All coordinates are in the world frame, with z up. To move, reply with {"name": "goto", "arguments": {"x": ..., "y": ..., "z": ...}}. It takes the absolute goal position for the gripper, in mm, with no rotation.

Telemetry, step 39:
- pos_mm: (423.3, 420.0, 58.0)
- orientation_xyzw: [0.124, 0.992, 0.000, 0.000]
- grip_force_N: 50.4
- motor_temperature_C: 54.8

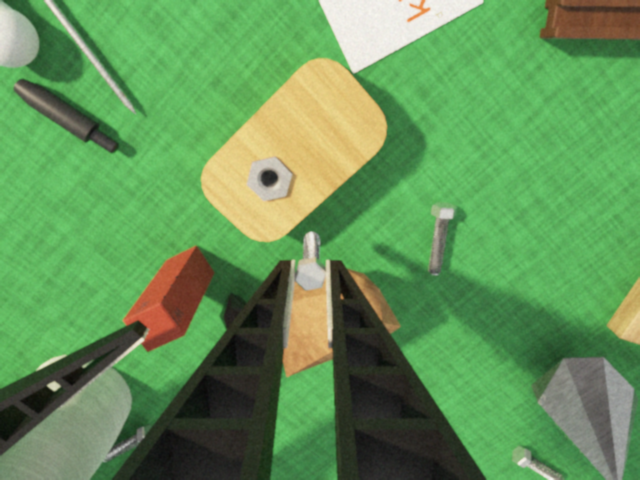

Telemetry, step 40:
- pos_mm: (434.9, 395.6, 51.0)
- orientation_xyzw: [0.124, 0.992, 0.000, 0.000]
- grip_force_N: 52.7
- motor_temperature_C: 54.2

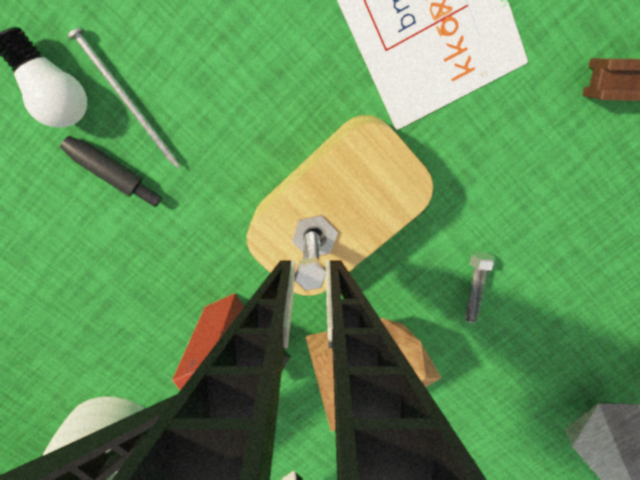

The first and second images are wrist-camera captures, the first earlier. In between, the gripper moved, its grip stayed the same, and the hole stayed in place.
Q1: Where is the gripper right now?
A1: (434.9, 395.6, 51.0)

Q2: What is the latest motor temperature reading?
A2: 54.2 C

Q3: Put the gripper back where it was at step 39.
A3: {"name": "goto", "arguments": {"x": 423.3, "y": 420.0, "z": 58.0}}

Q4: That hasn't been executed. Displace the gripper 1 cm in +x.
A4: {"name": "goto", "arguments": {"x": 444.9, "y": 395.6, "z": 51.0}}
